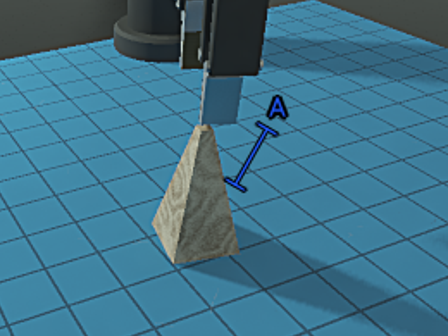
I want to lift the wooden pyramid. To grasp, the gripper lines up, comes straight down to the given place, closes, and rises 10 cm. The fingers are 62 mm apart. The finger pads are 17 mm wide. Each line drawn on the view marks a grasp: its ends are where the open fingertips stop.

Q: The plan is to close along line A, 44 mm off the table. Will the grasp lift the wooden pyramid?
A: No.
